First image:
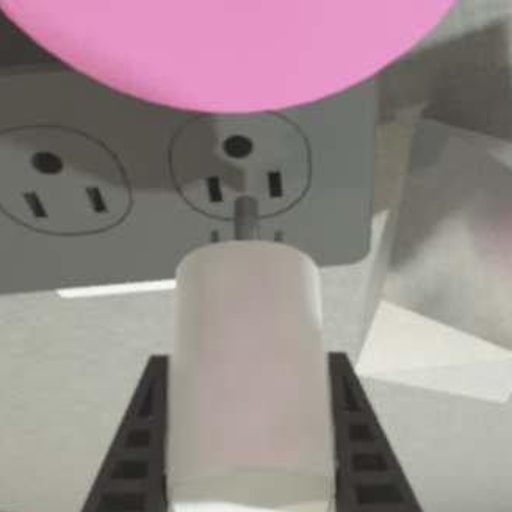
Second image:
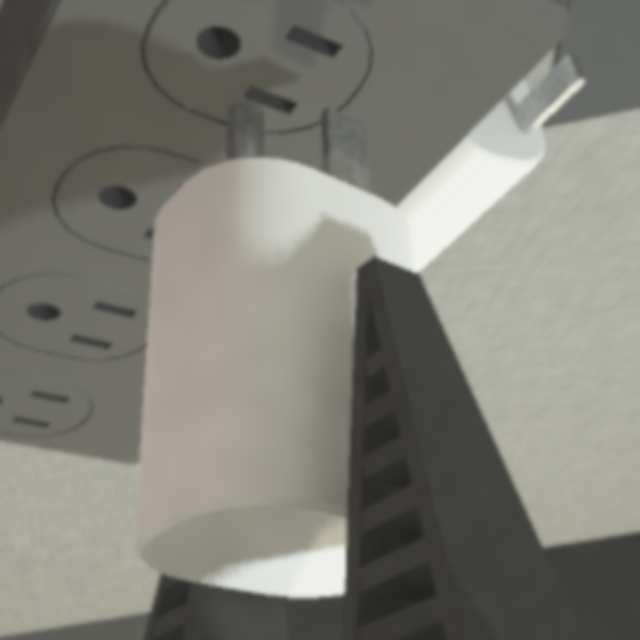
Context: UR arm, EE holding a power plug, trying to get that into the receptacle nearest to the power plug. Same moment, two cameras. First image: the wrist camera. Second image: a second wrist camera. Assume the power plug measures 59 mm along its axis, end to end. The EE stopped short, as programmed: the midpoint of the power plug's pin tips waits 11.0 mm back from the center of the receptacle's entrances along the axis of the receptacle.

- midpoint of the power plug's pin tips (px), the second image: [284, 128]

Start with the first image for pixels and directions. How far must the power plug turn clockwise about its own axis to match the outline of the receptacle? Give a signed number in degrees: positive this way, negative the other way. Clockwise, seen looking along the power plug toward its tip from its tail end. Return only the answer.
-6

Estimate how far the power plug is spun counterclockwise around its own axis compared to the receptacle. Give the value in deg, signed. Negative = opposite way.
-6
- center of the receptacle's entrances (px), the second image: [258, 58]
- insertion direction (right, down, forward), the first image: [-0.08, -0.87, 0.49]
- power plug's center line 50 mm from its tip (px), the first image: [251, 455]
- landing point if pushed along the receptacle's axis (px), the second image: [282, 67]
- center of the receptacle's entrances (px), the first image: [241, 169]
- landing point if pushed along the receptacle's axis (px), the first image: [244, 182]

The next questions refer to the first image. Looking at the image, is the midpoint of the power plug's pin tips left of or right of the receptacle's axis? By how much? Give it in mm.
right, 0.5 mm
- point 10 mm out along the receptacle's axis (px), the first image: [243, 206]

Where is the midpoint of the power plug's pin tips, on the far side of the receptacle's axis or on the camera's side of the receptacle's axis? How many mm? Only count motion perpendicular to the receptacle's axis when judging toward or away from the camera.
far side, 3.6 mm

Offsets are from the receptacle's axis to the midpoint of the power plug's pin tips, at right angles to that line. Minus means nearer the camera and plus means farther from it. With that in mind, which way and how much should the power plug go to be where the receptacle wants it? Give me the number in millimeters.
-3.6 mm
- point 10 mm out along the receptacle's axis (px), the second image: [258, 114]

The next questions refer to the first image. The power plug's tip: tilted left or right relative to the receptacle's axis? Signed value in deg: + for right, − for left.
1
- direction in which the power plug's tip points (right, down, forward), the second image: [-0.06, -0.87, 0.49]
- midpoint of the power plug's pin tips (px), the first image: [246, 223]
